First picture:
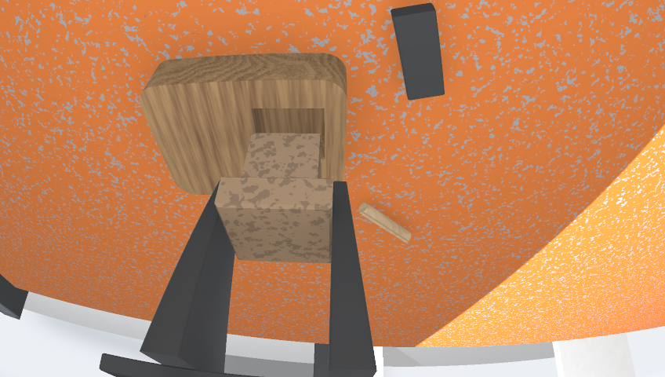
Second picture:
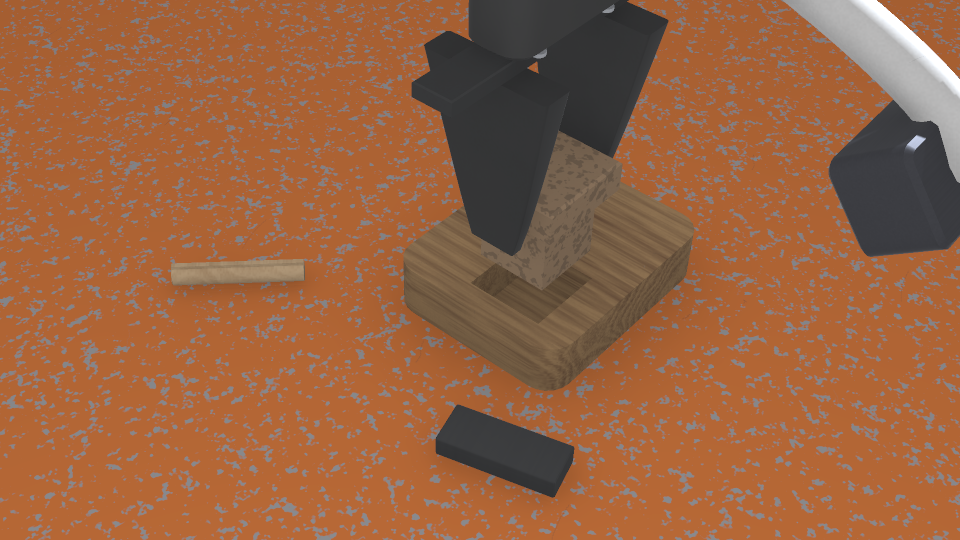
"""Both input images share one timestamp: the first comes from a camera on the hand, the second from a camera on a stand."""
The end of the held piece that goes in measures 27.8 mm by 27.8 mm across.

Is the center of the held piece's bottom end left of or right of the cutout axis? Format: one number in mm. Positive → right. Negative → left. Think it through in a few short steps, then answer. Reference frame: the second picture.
Leading end at [535, 254], cutout at [531, 280]
Gap along the axis ≈ 14.3 mm
Pushed straight in, it lands at [533, 283]
Its miss has a component of 2.4 px right
Scale that way ≈ 2.73 px/mm
Offset = 2.4 / 2.73 = 0.9 mm
=> 0.9
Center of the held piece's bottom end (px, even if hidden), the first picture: [288, 155]
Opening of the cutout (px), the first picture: [290, 135]
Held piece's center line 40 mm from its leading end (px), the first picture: [278, 235]
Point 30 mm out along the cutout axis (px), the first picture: [283, 186]
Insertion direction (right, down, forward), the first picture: [0.02, -0.80, 0.60]
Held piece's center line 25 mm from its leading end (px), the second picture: [539, 201]
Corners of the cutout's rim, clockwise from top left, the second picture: [470, 282], [524, 240], [591, 278], [538, 323]
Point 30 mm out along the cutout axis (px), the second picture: [535, 218]
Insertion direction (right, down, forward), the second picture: [-0.02, 0.73, 0.68]
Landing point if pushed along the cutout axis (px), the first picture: [291, 132]
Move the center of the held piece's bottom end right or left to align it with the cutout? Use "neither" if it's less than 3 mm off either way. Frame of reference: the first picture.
neither
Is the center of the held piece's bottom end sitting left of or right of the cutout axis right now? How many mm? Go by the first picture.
Right, 0.6 mm
